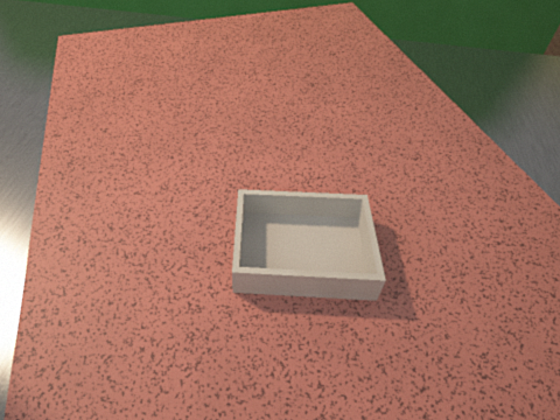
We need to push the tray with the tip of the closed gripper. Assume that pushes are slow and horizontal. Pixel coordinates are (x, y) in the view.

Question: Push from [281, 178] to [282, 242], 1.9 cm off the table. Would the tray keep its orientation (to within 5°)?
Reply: No.
